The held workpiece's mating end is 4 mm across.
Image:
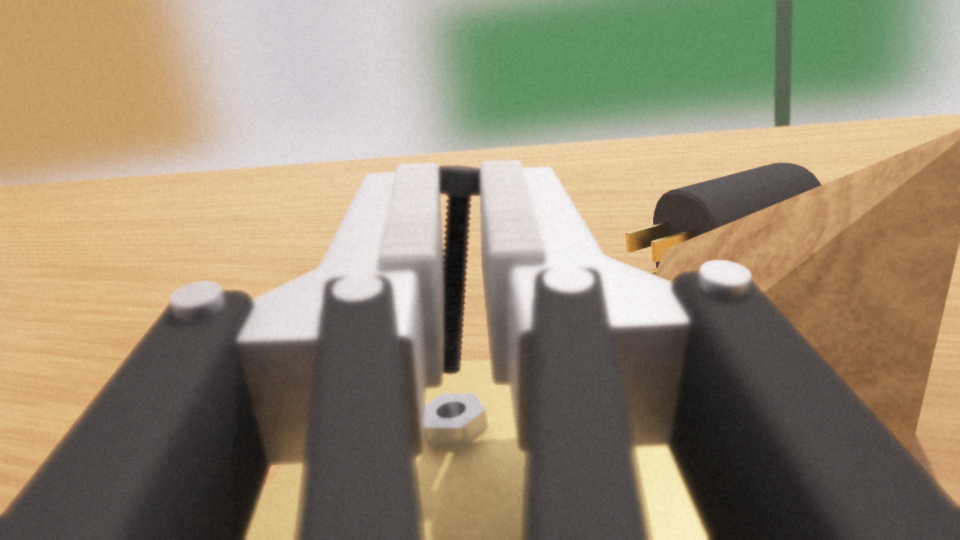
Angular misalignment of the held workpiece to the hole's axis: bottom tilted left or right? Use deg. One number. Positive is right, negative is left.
-12
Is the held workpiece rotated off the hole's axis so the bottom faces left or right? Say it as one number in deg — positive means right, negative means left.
-12
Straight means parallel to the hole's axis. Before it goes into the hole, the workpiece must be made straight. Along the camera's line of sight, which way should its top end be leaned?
Toward the camera
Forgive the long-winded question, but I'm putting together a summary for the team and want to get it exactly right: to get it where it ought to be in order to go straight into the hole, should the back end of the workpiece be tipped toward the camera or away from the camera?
Toward
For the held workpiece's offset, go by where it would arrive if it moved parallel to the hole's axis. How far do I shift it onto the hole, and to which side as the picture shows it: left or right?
0.8 mm to the left
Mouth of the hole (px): (451, 409)
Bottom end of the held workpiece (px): (448, 369)
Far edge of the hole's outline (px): (449, 402)
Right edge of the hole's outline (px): (466, 406)
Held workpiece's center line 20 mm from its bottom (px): (455, 248)
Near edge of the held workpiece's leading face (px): (449, 374)
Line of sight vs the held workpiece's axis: 66 deg
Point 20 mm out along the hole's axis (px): (431, 297)
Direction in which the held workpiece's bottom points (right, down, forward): [-0.07, 0.96, 0.26]
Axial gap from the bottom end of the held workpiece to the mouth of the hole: 7.2 mm
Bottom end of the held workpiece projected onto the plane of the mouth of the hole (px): (455, 408)
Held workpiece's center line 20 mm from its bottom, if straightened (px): (428, 252)
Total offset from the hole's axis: 0.8 mm
